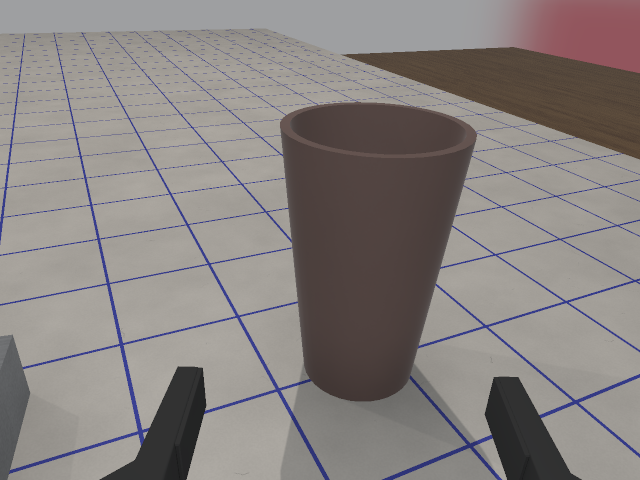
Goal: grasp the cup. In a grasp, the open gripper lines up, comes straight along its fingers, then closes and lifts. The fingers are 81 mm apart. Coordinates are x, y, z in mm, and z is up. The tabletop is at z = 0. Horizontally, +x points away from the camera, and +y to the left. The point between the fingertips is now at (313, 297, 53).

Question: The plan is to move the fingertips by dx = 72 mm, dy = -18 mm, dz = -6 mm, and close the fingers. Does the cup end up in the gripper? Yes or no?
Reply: Yes

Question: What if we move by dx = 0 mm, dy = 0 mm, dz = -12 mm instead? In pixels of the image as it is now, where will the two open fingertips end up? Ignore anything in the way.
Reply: (207, 416) and (481, 424)

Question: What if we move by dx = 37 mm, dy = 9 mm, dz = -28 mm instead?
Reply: (205, 371) and (423, 378)

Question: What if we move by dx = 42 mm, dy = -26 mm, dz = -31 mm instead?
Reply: (298, 370) and (510, 376)

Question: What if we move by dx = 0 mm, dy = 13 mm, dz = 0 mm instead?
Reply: (158, 385) and (442, 394)

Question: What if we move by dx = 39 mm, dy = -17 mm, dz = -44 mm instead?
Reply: (275, 400) and (482, 406)

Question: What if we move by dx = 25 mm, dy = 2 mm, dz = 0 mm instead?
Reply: (212, 331) and (459, 339)

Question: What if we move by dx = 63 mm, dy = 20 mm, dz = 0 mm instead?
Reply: (185, 269) and (392, 276)
